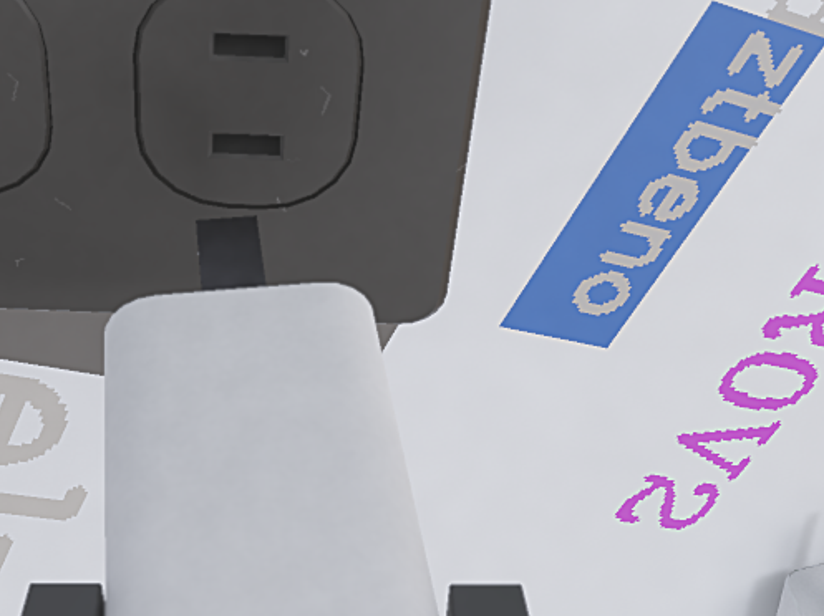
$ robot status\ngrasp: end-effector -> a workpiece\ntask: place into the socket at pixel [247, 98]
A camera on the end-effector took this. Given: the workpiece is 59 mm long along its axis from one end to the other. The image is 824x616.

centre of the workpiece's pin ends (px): (228, 266)
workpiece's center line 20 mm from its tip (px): (243, 405)
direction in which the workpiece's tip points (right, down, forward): [-0.11, -0.63, 0.77]
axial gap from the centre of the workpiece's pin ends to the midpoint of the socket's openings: 11.2 mm
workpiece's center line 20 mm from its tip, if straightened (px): (218, 402)
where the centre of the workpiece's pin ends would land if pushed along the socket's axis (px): (233, 202)
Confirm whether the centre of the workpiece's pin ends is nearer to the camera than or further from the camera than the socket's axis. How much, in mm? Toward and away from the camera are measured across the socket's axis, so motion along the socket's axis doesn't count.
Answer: 14.2 mm further
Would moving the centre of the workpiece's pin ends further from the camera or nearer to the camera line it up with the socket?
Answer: nearer
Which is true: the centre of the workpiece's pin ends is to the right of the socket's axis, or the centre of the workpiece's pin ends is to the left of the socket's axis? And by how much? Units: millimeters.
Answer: 0.8 mm left
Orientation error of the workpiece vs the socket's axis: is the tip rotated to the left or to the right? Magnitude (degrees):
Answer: 7° left
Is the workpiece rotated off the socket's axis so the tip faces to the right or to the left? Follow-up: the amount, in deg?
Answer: 7° left
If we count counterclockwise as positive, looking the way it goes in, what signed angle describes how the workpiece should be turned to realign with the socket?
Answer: -3°
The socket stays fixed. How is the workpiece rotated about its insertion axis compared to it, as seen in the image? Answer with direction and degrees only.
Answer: counterclockwise 3 degrees
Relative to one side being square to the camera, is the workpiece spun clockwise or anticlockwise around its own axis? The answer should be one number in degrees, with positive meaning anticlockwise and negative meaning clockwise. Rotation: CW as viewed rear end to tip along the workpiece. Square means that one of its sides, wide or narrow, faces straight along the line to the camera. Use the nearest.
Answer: -3
